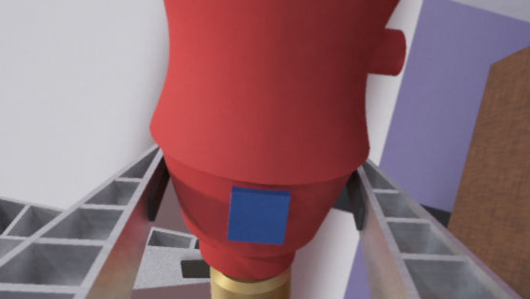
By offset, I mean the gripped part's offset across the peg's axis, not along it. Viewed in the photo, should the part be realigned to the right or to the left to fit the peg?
Right
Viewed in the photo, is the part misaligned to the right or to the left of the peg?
Left
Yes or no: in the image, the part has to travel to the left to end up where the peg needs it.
No
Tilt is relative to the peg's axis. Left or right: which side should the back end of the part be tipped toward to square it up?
Left
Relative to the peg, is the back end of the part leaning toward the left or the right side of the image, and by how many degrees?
Toward the right side, 6 degrees
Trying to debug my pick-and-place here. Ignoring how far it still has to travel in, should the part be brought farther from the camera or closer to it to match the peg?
Closer
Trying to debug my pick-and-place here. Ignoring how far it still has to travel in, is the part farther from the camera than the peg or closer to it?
Farther
